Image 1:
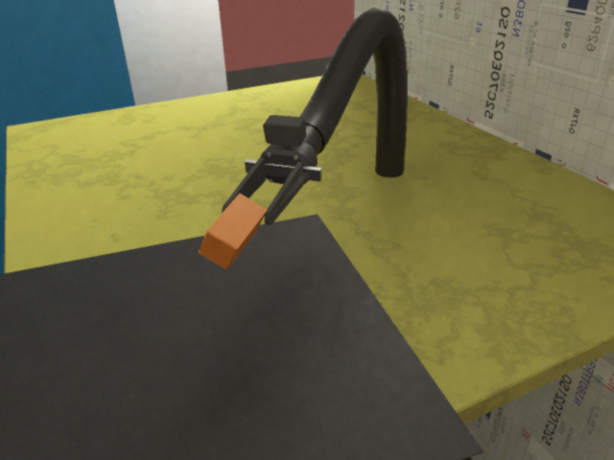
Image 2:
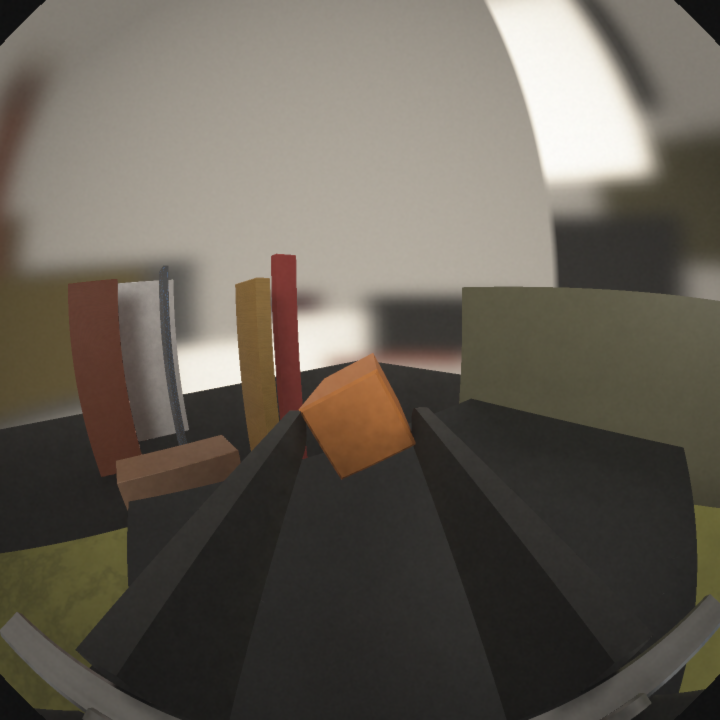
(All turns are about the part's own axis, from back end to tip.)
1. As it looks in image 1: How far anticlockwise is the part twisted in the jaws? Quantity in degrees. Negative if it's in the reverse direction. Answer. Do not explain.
-27.0
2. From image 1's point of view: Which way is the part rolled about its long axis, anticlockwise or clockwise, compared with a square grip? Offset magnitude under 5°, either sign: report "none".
clockwise
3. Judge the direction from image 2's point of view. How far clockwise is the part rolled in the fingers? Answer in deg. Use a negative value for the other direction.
-27.0
